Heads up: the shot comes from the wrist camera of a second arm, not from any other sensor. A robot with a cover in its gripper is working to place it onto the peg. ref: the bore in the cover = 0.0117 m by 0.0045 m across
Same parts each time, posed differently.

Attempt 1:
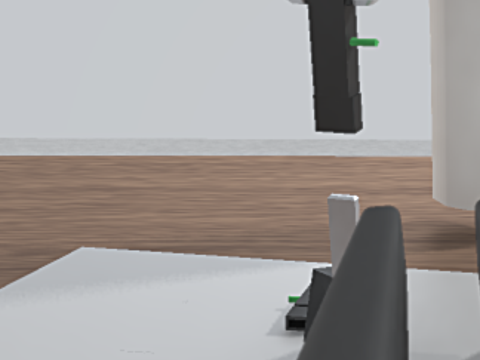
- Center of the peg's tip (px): (342, 195)

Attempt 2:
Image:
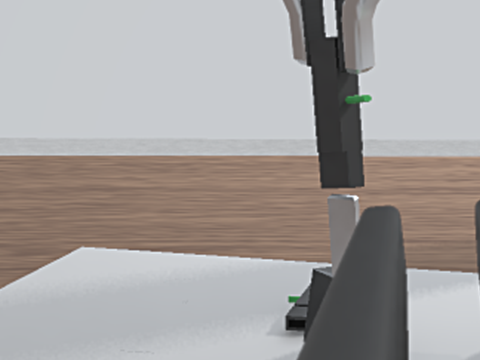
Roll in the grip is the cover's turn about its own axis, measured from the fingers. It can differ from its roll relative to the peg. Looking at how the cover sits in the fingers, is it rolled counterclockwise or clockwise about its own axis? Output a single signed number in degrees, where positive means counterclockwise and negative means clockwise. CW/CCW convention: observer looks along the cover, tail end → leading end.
-1
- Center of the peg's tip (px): (342, 195)

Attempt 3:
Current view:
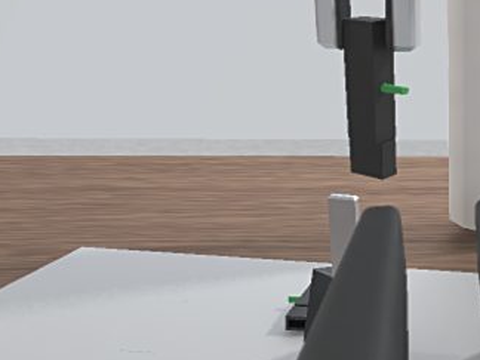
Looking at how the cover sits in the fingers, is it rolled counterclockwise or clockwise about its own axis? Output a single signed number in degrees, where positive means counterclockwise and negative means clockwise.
-21
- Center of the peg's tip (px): (342, 195)

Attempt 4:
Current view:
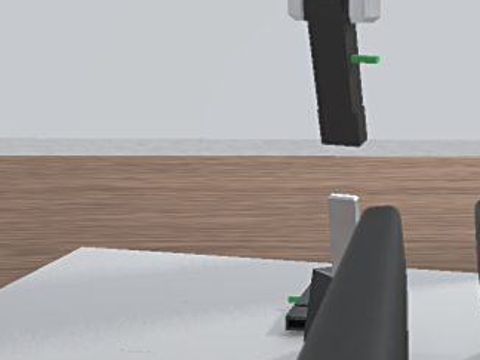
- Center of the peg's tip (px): (342, 195)

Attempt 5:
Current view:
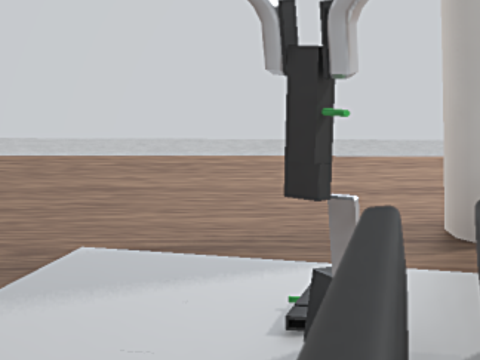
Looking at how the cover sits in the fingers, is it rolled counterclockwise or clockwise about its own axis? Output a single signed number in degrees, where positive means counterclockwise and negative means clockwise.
-8
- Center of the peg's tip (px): (342, 195)
